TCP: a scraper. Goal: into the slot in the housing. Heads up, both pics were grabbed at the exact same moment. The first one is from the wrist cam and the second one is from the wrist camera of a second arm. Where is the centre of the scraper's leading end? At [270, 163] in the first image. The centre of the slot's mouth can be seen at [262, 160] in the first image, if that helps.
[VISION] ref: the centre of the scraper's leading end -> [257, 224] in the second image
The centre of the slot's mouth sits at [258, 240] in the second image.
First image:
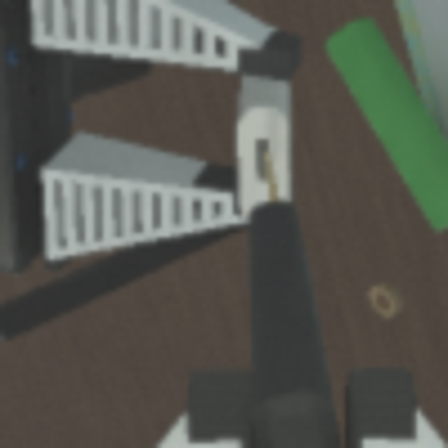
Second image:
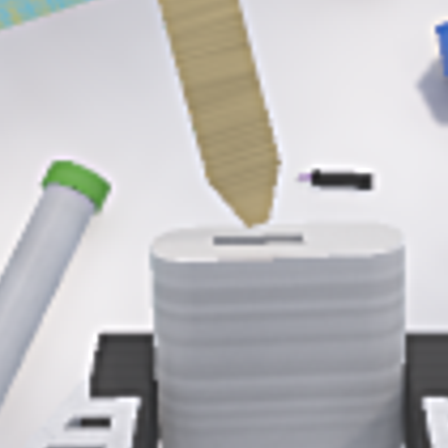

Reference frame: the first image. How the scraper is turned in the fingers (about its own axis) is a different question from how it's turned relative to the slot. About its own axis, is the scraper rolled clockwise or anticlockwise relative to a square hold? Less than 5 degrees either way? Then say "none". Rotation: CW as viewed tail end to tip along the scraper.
Anticlockwise

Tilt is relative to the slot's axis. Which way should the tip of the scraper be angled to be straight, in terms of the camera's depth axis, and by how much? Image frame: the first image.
Toward the camera, 12.7°

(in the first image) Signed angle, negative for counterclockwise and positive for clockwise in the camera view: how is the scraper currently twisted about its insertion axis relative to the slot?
-10.2°

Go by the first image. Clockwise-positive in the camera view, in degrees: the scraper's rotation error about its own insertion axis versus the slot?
-10.2°
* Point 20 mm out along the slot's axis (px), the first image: [261, 197]
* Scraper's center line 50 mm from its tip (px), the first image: [277, 223]
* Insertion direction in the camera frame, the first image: [-0.02, -0.47, 0.88]
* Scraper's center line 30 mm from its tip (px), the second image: [204, 22]
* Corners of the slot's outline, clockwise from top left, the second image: [212, 237], [302, 234], [304, 242], [212, 246]
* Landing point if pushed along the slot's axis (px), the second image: [258, 235]
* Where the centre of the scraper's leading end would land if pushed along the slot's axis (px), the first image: [270, 160]

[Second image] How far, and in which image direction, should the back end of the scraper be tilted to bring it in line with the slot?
12.7° to the right
